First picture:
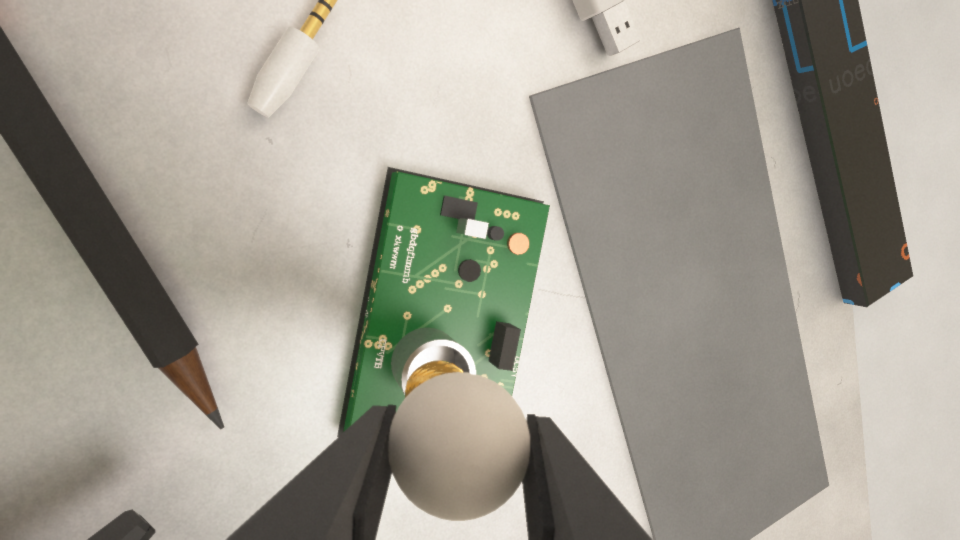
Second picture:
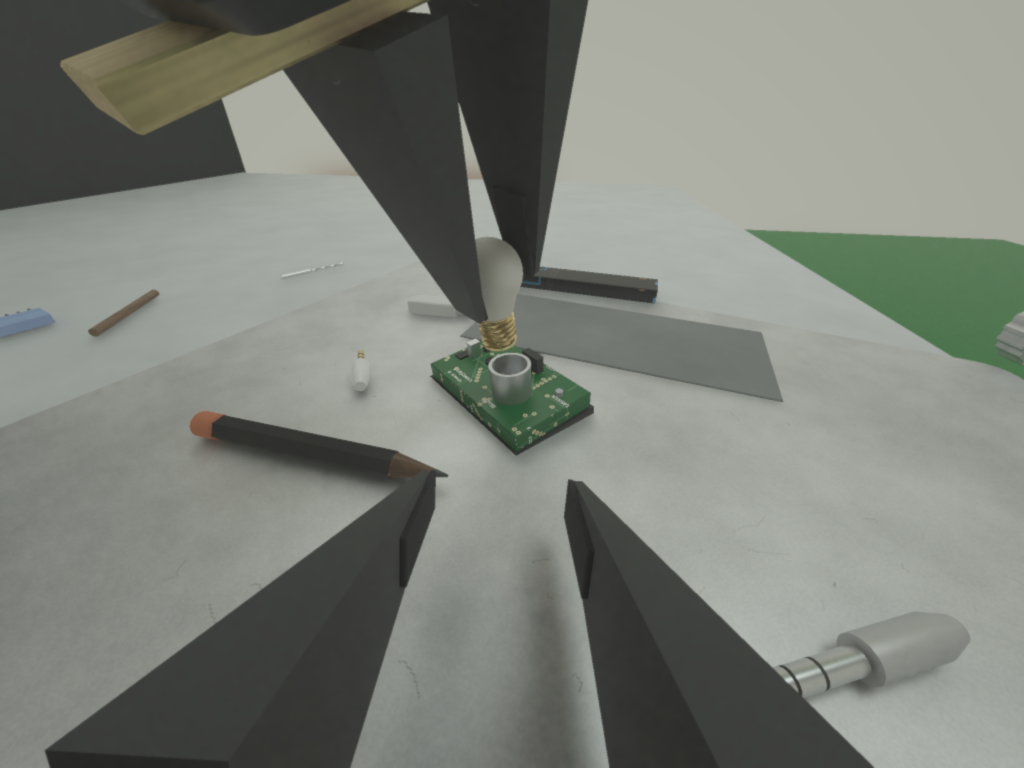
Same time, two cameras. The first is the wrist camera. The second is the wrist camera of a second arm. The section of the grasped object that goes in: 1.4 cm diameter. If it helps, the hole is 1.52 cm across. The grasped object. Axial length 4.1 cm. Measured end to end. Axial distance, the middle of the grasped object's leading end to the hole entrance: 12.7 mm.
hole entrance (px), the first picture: [439, 377]
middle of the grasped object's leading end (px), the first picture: [436, 390]
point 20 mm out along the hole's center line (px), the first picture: [462, 403]
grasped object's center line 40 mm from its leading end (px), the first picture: [471, 472]
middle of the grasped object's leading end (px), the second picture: [499, 341]
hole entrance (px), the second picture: [509, 364]
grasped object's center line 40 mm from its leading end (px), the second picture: [483, 242]
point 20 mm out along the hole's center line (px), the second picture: [506, 322]
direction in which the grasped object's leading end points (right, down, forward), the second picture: [0.11, 0.73, 0.67]
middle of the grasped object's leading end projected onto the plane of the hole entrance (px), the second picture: [502, 367]
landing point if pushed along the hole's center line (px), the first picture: [423, 374]
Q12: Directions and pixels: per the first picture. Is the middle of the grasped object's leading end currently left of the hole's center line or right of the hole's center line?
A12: left
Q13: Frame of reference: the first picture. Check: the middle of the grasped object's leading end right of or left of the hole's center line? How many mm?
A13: left, 4 mm
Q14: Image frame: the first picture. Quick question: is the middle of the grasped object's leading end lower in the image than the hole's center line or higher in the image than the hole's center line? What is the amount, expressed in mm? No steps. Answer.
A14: higher, 1 mm
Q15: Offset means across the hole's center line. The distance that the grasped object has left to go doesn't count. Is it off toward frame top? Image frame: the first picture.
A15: Yes
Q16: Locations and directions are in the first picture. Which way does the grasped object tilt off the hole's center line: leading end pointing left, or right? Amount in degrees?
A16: right, 6°
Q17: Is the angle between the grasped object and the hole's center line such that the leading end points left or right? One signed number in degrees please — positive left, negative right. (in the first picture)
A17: -6
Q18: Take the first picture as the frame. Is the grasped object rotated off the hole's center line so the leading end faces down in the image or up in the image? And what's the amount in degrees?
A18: up, 1°
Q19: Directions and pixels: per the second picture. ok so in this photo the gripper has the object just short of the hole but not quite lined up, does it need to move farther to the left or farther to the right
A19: farther to the right
